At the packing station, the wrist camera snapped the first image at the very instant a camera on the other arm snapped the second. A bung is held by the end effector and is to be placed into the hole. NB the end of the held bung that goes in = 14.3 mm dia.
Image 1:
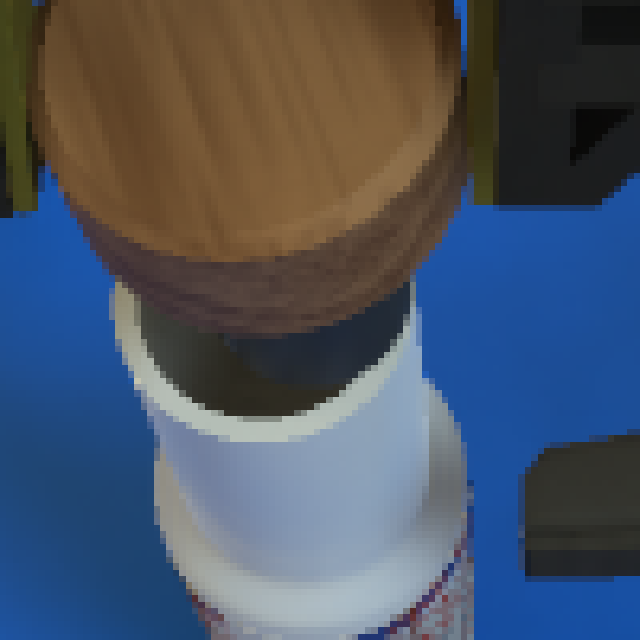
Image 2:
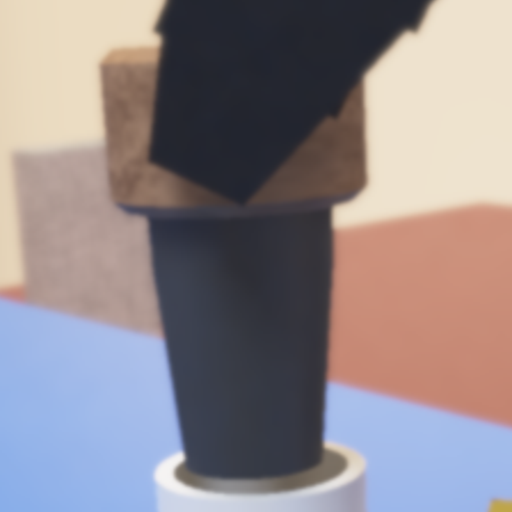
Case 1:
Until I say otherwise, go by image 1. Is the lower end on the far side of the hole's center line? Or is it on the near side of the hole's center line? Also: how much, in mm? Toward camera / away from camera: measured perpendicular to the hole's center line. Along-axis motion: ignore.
1 mm to the near side
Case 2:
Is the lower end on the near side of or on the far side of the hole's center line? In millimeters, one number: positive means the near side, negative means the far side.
1
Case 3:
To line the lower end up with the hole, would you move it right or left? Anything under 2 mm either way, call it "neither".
left
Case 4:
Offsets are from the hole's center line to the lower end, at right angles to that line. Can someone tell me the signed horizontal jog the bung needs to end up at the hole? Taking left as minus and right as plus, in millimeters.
-3 mm
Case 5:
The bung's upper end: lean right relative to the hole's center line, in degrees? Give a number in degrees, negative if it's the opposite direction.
-2
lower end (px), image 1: (313,294)
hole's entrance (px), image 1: (263,297)
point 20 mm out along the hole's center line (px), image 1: (228,161)
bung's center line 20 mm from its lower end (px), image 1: (271,156)
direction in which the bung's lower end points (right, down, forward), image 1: [0.08, 0.17, 0.98]
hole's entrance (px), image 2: (260,467)
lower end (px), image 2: (254,461)
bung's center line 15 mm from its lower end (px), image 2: (243,275)
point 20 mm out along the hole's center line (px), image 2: (247,225)
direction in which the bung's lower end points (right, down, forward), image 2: [0.05, 0.96, 0.28]
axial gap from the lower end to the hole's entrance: 1 mm
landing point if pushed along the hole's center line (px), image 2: (255,478)
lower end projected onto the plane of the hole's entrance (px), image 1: (315,302)
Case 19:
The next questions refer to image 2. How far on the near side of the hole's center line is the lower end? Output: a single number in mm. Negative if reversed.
3
